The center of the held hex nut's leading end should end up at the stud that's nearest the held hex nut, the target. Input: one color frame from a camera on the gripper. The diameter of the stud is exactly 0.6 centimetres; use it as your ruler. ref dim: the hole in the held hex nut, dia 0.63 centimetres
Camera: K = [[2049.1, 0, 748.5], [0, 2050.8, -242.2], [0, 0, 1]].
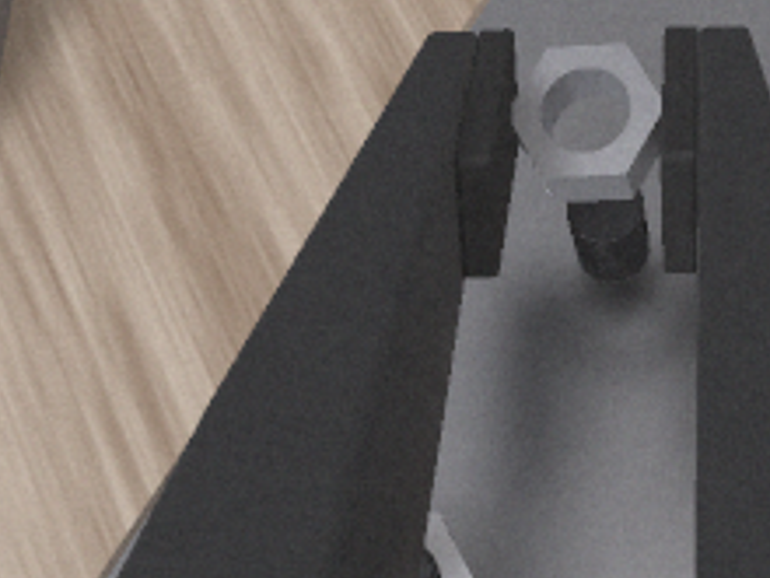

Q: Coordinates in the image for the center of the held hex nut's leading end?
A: [595, 137]
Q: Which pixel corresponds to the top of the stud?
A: [604, 204]
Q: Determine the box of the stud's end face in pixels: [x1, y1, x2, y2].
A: [566, 167, 642, 241]
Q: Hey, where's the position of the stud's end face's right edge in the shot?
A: [642, 195]
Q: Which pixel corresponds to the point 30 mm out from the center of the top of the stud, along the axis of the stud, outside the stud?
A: [571, 36]
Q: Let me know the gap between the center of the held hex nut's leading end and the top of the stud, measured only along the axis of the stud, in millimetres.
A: 10
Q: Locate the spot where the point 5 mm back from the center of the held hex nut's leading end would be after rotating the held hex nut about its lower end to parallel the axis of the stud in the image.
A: [590, 109]
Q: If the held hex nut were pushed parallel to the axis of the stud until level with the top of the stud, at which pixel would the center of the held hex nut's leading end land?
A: [605, 188]
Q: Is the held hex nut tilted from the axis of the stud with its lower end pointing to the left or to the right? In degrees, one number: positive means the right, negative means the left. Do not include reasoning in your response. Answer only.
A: +3
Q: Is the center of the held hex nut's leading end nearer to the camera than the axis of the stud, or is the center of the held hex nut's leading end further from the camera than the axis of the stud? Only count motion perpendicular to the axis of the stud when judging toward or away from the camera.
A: Further
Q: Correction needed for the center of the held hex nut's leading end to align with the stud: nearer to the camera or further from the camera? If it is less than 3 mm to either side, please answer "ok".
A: ok
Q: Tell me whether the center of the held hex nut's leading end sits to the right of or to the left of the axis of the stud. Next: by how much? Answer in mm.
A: 0 mm
